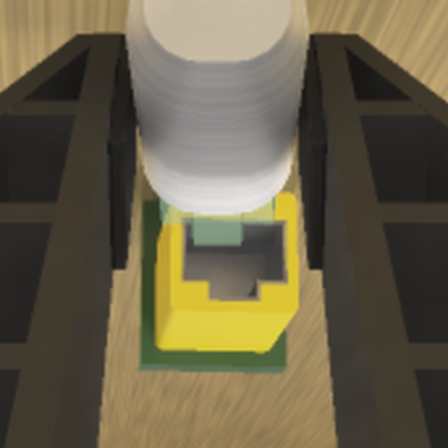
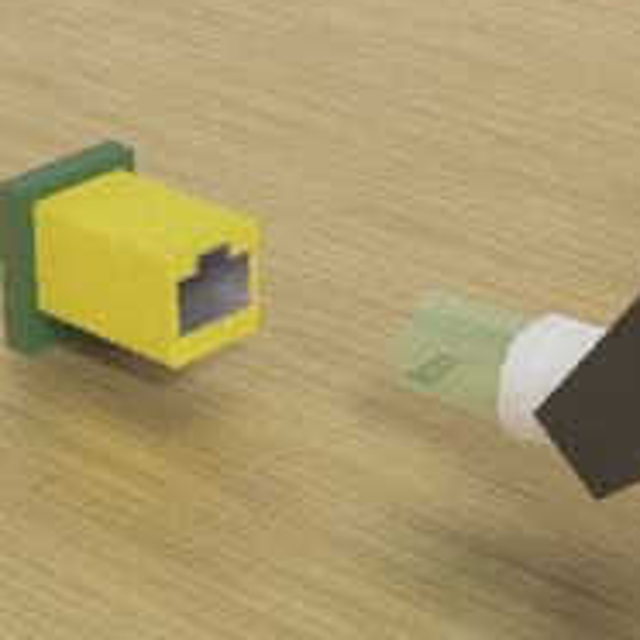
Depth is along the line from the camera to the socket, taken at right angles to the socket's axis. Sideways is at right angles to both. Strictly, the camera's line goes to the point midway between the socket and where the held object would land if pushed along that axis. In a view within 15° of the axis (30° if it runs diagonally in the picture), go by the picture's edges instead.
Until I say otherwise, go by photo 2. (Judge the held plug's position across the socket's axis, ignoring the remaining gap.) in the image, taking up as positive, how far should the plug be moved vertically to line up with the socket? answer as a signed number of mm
-3.9 mm
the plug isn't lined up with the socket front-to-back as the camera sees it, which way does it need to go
forward, toward the camera
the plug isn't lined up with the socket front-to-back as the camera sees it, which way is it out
back, away from the camera
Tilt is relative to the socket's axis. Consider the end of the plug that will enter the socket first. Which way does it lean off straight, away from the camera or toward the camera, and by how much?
Toward the camera, 5°
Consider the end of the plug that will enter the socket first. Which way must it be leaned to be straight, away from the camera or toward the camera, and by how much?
Away from the camera, 5°
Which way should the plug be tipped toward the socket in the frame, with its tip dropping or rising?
rising
